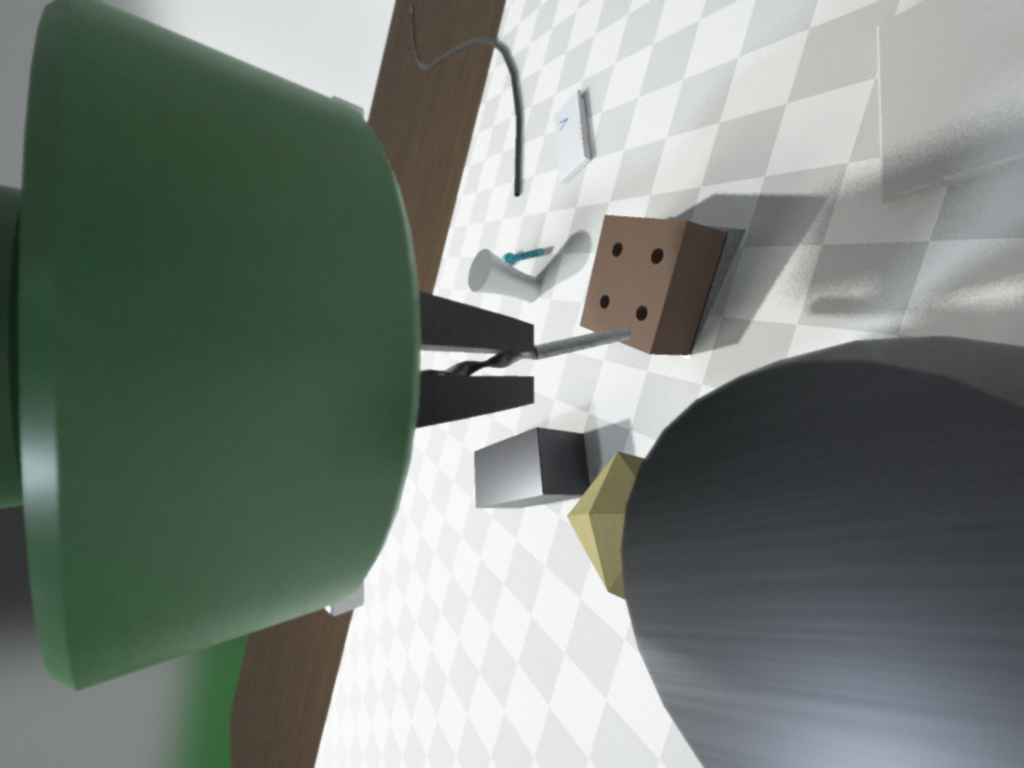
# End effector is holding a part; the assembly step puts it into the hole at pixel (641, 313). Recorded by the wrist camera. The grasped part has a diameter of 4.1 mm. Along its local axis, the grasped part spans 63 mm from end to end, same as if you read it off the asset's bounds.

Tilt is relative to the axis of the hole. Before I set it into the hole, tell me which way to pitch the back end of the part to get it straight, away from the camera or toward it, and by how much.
Toward the camera by 15°
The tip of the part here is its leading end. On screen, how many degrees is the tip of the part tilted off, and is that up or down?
16°, up
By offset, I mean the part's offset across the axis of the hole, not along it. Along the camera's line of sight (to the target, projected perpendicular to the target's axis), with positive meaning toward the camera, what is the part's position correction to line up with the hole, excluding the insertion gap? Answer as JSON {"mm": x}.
{"mm": -10}
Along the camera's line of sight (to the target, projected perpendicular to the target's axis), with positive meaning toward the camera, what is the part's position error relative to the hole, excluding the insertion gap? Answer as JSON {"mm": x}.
{"mm": 10}
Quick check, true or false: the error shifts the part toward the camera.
True
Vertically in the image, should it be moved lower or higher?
Higher
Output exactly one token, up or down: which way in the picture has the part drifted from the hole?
down
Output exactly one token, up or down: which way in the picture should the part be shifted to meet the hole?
up
